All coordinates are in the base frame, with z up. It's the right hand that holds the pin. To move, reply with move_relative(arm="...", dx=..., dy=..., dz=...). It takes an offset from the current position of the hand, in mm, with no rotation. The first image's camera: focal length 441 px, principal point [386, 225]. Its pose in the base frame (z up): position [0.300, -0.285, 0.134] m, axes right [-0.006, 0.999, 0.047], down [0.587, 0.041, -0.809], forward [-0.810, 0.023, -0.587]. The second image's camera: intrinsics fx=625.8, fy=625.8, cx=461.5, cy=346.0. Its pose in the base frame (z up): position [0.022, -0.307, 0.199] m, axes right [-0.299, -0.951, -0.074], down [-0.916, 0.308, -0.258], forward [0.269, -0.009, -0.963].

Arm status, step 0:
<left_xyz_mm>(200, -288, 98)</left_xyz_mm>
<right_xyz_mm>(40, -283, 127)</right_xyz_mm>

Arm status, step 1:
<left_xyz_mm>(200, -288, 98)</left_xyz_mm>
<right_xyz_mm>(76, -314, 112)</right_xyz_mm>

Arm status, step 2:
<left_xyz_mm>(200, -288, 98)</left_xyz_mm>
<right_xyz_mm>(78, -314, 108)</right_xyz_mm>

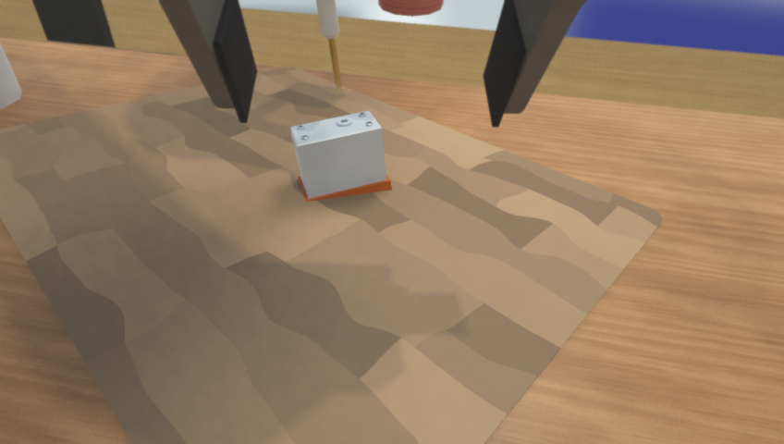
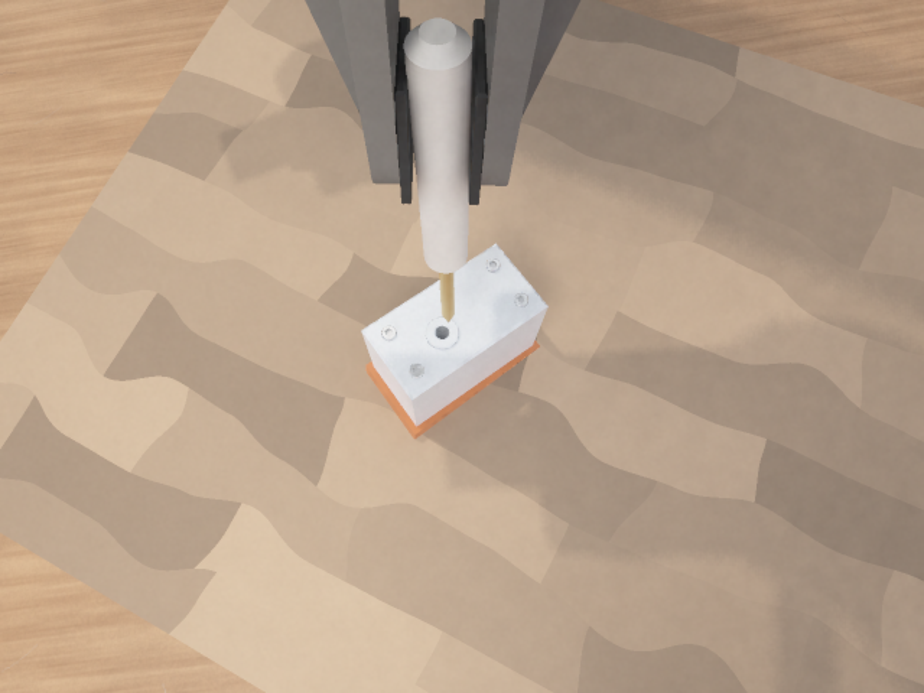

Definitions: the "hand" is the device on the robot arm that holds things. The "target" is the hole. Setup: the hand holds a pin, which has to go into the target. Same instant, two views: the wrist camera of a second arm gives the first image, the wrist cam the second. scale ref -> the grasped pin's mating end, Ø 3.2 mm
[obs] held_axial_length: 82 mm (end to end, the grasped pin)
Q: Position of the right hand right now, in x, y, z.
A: (78, -314, 108)
